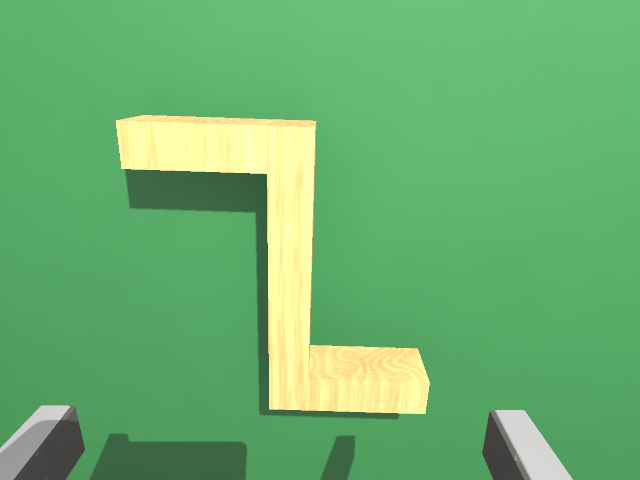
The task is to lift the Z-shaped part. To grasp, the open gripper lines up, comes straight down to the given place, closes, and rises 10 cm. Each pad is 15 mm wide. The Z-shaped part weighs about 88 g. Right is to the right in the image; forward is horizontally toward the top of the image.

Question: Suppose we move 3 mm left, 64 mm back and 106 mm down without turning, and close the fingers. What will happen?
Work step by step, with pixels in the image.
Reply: Open fingertips: (198, 375) and (396, 377)
Their height above the table: 10 mm
Way in: a finger hits the Z-shaped part at (404, 390).
Answer: A finger hits the Z-shaped part on the way in.

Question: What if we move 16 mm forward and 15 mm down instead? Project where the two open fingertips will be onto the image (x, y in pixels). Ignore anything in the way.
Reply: (97, 344) and (474, 347)

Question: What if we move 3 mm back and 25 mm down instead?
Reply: (122, 378) and (457, 381)

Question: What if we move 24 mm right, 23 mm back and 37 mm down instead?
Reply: (209, 403) and (506, 406)

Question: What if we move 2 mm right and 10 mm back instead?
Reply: (95, 456) and (488, 460)

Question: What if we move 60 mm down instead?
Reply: (160, 314) and (432, 316)
